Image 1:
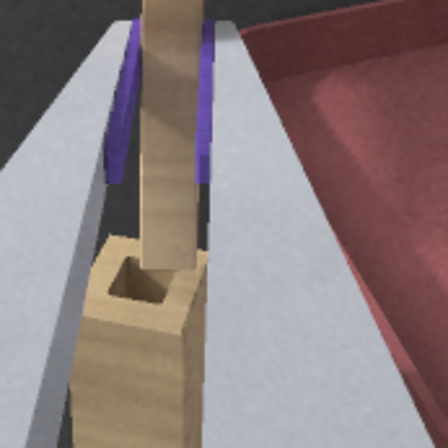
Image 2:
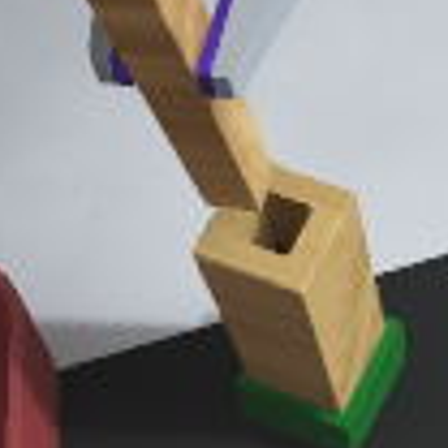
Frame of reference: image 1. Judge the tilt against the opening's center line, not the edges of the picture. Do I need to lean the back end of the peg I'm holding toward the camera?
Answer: Yes.
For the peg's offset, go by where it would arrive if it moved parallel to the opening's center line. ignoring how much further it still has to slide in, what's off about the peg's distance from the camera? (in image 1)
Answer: it's too close
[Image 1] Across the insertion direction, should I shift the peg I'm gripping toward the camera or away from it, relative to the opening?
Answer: I should shift it away from the camera.
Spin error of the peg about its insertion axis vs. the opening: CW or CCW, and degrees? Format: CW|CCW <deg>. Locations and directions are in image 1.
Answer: CCW 13.4
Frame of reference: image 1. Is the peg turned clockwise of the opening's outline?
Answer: No.
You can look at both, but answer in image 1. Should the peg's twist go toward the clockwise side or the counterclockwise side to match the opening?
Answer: clockwise
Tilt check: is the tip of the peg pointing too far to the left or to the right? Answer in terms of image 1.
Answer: left
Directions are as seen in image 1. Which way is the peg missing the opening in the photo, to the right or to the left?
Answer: It's missing it to the right.
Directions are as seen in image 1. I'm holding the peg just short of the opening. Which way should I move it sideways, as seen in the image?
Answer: Left.
